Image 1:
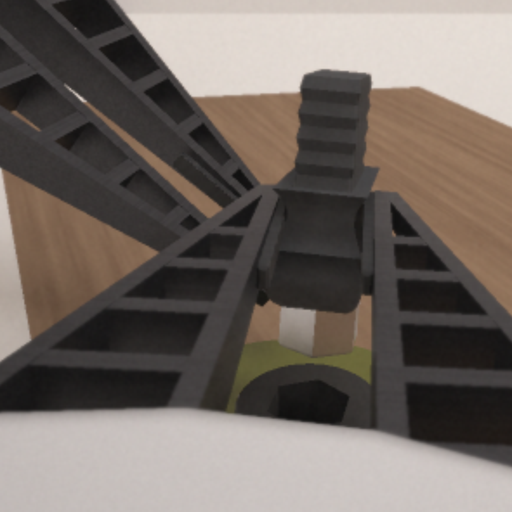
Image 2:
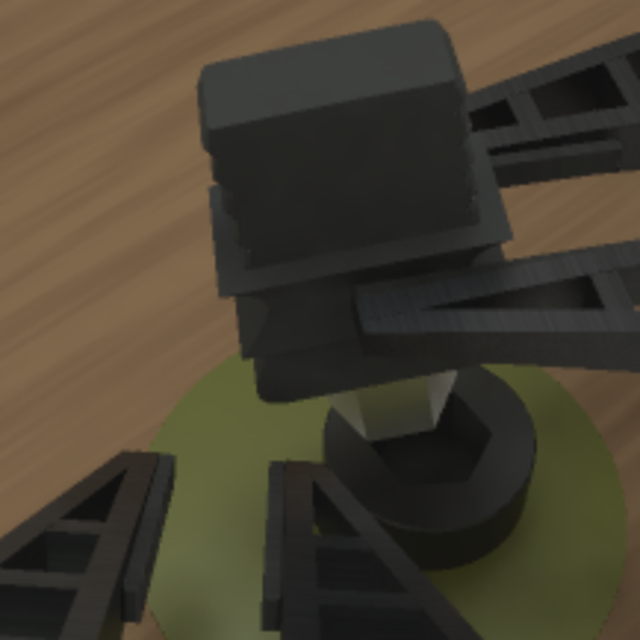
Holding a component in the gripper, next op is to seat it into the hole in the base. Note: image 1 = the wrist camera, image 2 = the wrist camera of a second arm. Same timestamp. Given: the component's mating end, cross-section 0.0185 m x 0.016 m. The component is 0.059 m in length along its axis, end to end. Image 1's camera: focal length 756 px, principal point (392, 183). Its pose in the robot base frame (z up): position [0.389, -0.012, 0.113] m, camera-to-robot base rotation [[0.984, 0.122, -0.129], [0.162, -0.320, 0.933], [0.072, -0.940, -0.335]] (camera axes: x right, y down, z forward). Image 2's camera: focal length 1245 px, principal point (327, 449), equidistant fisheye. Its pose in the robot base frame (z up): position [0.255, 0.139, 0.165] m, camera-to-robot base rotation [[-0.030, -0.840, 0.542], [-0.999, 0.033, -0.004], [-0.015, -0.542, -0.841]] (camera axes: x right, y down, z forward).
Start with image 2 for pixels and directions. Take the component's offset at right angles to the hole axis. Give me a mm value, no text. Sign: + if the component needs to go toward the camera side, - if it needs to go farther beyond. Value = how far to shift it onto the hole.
-1

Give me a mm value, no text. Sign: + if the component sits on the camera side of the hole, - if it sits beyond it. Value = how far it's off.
1

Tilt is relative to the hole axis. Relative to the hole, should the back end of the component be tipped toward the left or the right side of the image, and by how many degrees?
Toward the right side, 8 degrees

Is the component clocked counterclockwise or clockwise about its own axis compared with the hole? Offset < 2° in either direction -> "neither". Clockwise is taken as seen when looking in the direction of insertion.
counterclockwise

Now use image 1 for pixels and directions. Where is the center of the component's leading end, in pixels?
(318, 341)

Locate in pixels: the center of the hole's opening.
(309, 403)

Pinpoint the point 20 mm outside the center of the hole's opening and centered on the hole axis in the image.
(312, 323)

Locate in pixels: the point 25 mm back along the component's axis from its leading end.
(327, 232)

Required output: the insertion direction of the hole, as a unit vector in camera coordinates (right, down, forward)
[-0.07, 0.94, 0.33]

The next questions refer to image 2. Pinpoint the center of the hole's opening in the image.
(430, 437)

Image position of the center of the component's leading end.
(392, 391)

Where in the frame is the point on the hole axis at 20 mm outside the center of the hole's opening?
(438, 356)

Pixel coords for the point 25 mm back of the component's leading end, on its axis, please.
(368, 277)

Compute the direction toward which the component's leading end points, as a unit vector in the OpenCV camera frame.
[0.16, 0.53, 0.83]

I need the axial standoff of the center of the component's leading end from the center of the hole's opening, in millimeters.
12

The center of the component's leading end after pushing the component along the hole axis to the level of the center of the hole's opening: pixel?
(390, 438)

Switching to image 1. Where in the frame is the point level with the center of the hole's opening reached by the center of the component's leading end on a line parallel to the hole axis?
(316, 388)
